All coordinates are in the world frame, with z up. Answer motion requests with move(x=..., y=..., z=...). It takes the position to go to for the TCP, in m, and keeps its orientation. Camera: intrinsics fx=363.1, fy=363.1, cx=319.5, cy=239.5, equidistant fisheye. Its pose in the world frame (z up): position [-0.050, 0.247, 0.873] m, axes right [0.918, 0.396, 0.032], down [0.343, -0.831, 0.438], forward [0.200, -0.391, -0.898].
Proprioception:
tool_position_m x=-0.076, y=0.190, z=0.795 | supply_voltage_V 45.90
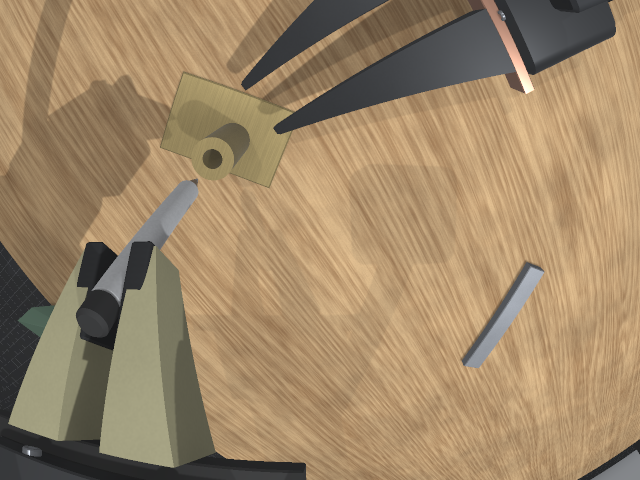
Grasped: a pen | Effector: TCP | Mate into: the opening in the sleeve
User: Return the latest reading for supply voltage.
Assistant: 45.90 V
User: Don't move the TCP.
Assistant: move(x=-0.076, y=0.190, z=0.795)
